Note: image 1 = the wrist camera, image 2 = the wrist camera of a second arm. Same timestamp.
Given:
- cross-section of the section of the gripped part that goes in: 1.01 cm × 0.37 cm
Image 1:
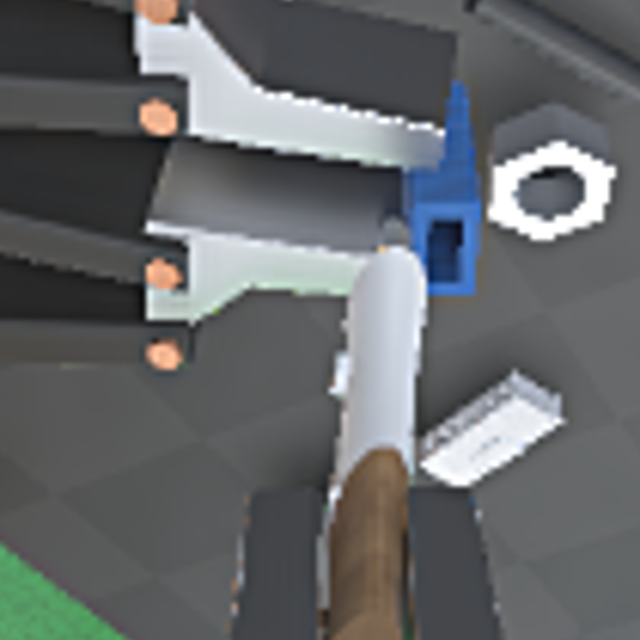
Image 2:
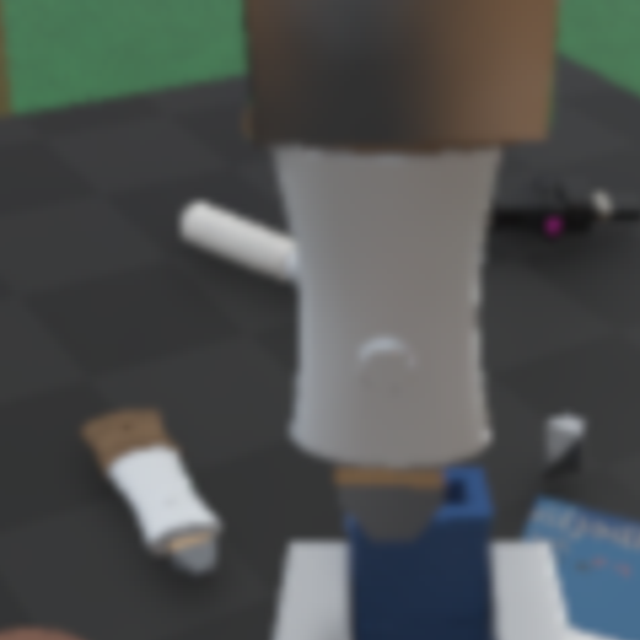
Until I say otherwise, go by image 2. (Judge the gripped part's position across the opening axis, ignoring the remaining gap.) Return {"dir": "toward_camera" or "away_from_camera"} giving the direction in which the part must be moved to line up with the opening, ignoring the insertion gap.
{"dir": "away_from_camera"}

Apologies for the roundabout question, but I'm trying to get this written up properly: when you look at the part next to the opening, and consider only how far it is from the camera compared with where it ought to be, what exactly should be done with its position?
Move it farther from the camera

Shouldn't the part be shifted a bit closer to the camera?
No

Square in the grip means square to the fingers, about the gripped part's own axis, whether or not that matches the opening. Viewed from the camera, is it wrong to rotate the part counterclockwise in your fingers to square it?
No

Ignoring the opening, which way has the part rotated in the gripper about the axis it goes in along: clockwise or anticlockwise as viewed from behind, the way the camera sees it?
clockwise

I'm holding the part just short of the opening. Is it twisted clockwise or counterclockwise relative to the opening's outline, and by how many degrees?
Clockwise, 9 degrees.

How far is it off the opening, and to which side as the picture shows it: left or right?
3 mm to the left

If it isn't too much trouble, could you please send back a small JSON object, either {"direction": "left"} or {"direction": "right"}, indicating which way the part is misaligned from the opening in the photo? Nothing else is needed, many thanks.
{"direction": "left"}

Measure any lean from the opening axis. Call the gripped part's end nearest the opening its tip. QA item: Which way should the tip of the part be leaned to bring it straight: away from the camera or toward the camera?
The tip should be leaned 5° toward the camera.
